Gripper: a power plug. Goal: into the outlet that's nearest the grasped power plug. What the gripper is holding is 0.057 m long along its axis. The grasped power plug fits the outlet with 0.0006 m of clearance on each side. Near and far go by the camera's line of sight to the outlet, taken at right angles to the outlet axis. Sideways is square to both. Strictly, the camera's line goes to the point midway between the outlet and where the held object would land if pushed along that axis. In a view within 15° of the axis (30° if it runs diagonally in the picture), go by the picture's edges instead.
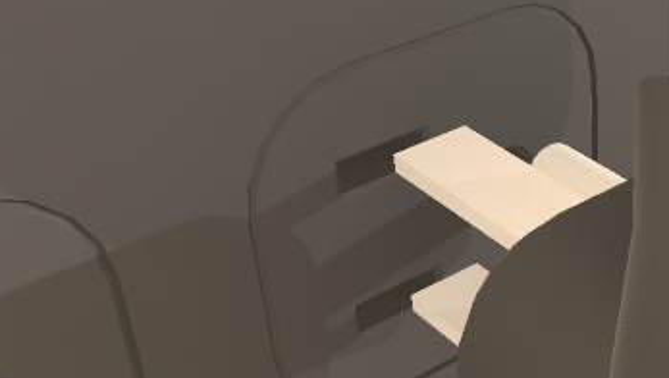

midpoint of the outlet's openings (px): (446, 210)
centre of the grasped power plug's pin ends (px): (489, 193)
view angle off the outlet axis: 45.6 degrees
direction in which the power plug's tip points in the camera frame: [-0.68, -0.40, 0.61]
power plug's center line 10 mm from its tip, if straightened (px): (573, 244)
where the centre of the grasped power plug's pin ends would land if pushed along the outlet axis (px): (476, 186)

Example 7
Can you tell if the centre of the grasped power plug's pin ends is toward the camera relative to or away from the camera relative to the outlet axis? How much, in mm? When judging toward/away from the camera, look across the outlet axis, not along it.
away, 1 mm

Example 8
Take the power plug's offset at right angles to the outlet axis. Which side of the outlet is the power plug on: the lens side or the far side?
the far side

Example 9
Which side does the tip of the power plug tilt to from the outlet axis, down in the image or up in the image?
up
